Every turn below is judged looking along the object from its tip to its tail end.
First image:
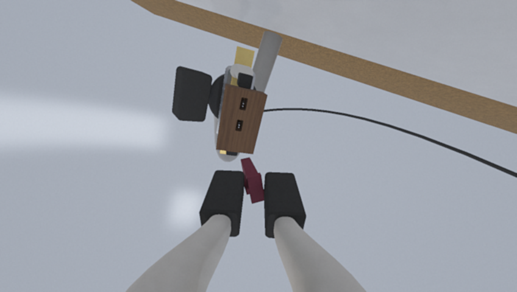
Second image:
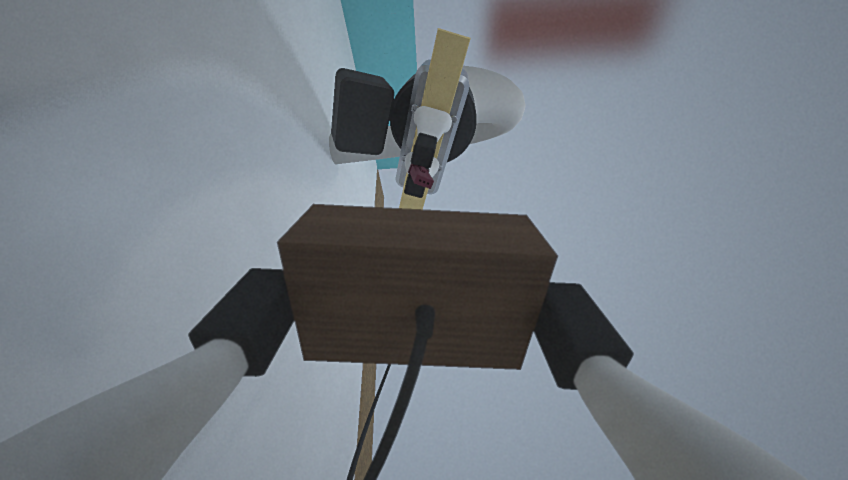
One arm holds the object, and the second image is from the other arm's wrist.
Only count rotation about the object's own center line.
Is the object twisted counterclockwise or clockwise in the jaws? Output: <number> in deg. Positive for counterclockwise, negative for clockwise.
-11
